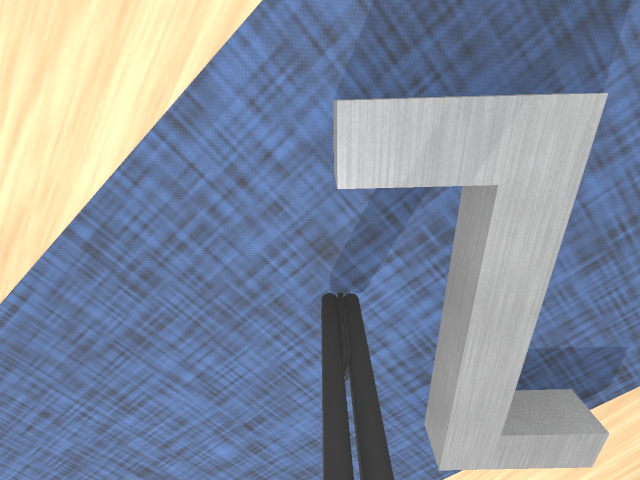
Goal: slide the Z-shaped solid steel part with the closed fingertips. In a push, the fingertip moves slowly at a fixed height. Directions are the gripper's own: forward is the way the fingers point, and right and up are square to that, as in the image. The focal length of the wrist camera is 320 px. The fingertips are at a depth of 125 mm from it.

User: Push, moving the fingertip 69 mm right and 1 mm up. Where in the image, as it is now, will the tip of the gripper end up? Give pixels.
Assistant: (516, 305)

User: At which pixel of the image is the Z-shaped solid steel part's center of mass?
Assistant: (484, 315)

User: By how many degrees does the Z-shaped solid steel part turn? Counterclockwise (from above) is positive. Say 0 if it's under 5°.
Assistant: 0
